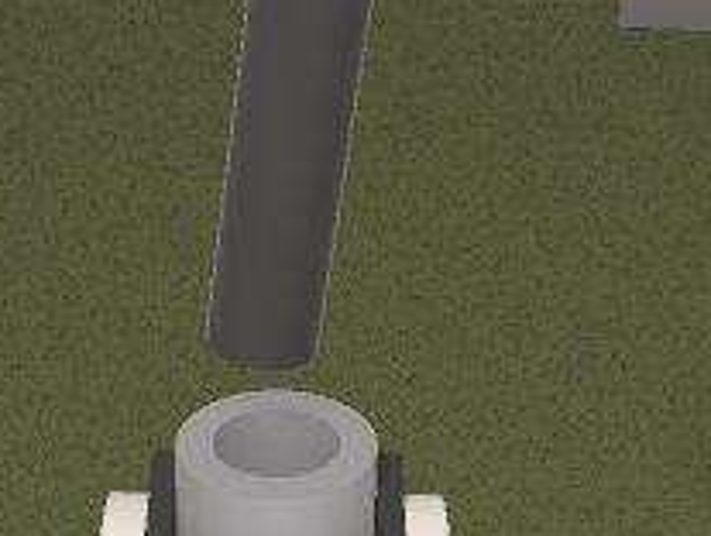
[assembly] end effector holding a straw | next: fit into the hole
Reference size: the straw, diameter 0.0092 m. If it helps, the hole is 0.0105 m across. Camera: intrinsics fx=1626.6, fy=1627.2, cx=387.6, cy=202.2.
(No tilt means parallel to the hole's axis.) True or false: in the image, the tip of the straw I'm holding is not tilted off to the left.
False
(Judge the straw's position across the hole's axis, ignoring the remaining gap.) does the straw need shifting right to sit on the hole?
yes
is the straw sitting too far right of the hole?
no
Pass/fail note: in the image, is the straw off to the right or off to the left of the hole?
Off to the left
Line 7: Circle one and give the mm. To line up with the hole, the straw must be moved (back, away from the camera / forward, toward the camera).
Forward, toward the camera, 2.1 mm
